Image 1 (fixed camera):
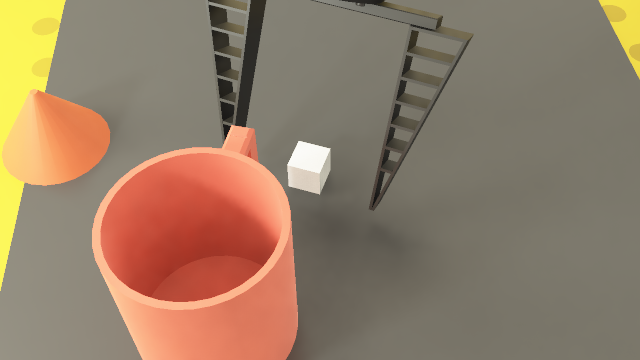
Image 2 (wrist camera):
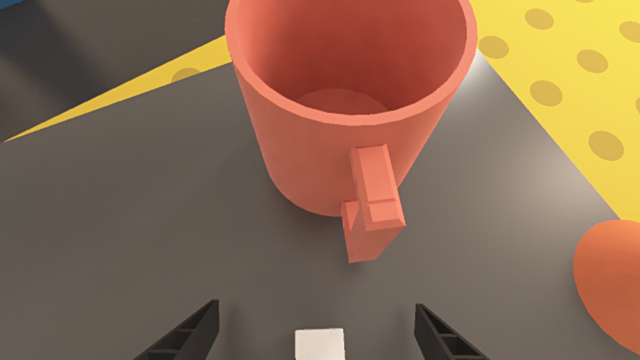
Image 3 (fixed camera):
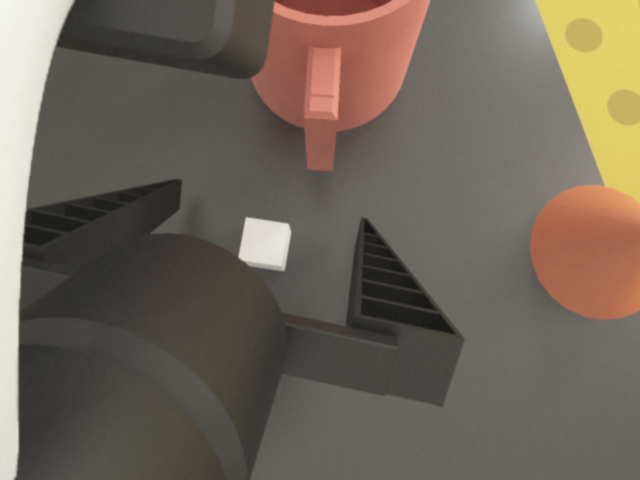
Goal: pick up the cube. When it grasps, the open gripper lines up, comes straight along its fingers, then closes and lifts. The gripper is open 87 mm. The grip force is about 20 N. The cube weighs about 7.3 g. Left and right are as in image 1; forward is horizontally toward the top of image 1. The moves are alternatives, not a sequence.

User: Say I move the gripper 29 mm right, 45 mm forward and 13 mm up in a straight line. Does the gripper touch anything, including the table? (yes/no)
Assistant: no

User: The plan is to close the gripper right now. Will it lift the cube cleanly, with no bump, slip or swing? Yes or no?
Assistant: Yes

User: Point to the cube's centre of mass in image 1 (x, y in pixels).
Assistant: (309, 167)

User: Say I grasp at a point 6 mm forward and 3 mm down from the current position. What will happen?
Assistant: It's held firmly, and lifts cleanly.

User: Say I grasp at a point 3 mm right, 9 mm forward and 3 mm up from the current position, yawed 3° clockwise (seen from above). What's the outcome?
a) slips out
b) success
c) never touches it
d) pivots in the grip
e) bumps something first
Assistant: b

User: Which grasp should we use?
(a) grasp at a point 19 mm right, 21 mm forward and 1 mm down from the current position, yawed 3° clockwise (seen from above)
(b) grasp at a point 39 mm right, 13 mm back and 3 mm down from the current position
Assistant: (a)
